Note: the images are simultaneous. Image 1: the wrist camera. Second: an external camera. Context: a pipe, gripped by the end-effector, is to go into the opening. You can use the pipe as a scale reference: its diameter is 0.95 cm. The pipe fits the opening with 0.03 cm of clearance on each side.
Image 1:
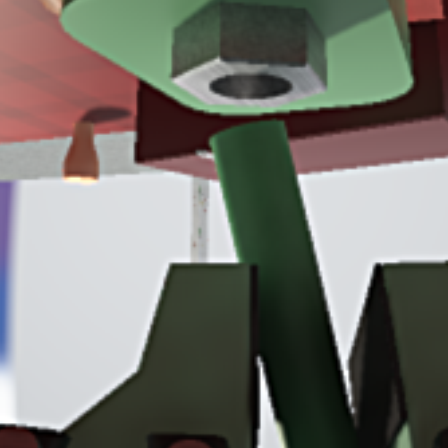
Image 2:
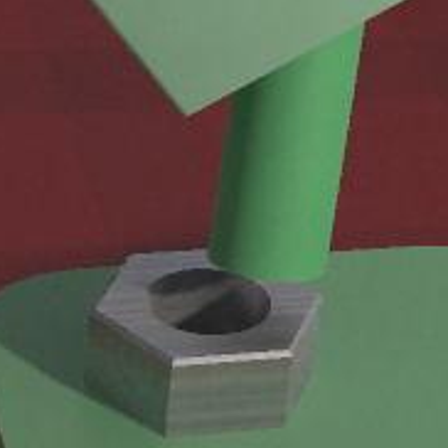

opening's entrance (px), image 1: (250, 87)
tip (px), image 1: (247, 132)
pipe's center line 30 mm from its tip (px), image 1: (302, 368)
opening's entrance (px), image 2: (208, 301)
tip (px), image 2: (266, 262)
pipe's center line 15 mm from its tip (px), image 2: (294, 80)
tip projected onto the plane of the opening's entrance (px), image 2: (261, 310)
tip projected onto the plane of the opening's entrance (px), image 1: (247, 97)
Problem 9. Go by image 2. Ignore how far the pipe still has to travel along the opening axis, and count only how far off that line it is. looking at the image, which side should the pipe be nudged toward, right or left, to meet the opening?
left
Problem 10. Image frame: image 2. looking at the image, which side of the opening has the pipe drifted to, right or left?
right
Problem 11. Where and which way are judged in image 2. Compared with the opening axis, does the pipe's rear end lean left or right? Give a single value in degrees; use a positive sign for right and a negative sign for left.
+3
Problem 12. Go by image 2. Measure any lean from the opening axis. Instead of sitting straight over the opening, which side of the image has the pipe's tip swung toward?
Left
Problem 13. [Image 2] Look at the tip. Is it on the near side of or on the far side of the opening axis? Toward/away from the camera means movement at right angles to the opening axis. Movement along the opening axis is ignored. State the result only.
near side
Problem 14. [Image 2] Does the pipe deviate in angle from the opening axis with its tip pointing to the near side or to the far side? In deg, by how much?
near side, 13°
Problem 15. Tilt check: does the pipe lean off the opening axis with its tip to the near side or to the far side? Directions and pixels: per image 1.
near side
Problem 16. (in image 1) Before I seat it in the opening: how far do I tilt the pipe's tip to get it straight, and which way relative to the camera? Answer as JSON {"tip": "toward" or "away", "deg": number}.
{"tip": "away", "deg": 2}
